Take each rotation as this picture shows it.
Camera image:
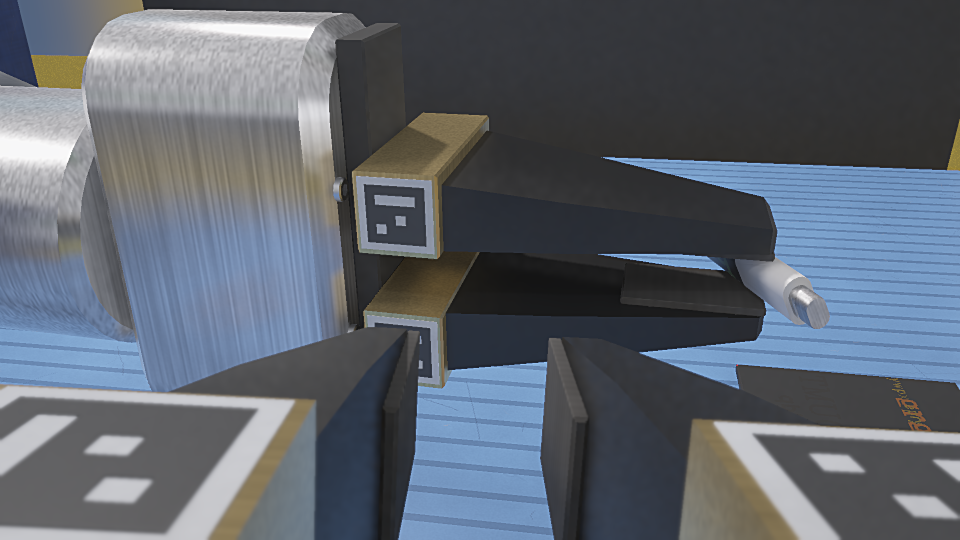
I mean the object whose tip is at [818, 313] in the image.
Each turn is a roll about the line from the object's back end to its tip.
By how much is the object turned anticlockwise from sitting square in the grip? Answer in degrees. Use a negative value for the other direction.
28
